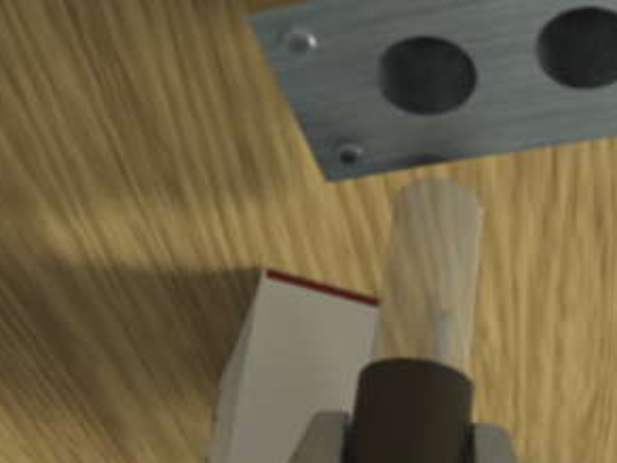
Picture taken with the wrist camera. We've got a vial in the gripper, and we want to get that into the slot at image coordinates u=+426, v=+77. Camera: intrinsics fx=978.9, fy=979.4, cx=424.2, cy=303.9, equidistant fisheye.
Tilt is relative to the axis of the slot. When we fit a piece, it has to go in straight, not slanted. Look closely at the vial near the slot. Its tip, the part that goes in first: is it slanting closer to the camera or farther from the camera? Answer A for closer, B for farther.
A
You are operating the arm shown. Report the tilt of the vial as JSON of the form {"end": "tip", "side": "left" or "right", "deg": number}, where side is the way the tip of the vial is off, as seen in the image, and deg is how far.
{"end": "tip", "side": "right", "deg": 3}
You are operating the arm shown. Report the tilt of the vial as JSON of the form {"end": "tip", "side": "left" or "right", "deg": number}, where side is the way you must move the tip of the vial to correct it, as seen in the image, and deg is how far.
{"end": "tip", "side": "left", "deg": 3}
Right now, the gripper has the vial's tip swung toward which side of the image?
Right
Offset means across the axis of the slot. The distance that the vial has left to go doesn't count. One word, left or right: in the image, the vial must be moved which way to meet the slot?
left
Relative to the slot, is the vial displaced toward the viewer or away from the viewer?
Away from the viewer
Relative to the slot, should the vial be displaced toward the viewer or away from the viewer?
Toward the viewer
